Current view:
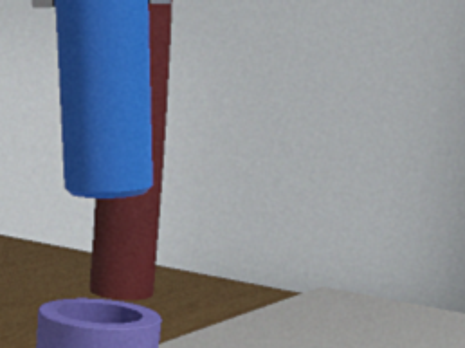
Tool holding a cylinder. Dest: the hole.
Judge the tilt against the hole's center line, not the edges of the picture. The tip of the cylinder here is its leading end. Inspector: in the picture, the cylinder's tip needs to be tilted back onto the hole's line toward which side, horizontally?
Left
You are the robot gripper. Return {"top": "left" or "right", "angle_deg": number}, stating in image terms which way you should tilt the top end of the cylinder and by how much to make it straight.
{"top": "right", "angle_deg": 6}
